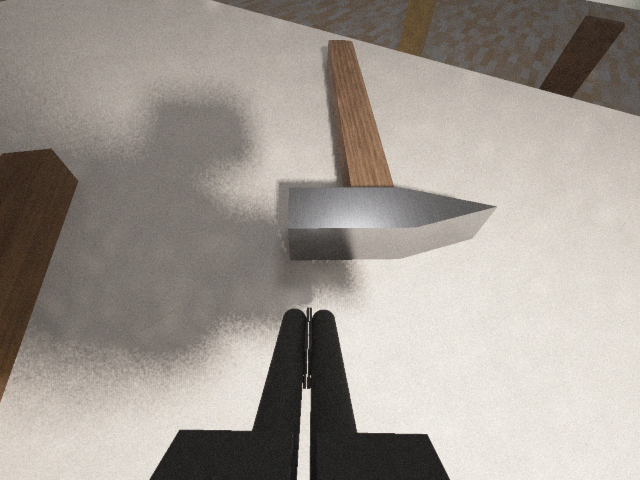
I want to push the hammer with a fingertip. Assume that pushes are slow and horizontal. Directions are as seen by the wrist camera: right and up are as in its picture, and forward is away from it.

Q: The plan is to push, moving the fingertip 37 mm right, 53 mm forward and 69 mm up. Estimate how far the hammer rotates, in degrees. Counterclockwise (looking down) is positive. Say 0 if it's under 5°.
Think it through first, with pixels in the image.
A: The push goes from [309, 321] to [372, 186].
In the image, it goes mostly up.
The center of mass is at [366, 204]. Projected to the push's height, it's at [369, 191].
The push's line passes through the center of mass.
Pushing up, through the center of mass, slides it with almost no turn.
Answer: 0
